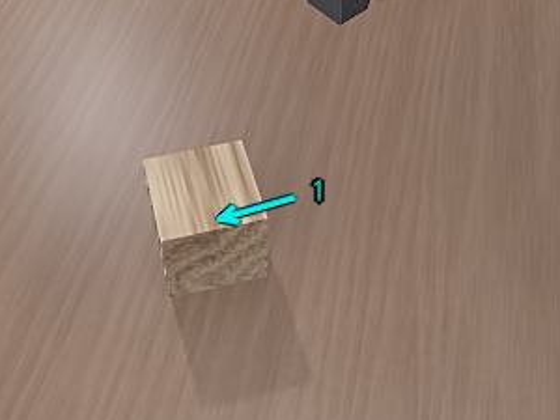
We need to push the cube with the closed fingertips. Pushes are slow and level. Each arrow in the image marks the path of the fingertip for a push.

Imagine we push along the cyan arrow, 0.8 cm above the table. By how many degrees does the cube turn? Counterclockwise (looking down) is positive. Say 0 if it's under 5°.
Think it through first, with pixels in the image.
The push goes from (292, 198) to (220, 218).
In the image, it goes mostly left.
The center of mass is at (206, 219). Projected to the push's height, it's at (207, 234).
The push's line passes above the center of mass.
Pushing left, above the center of mass, turns it counterclockwise.
Answer: 27
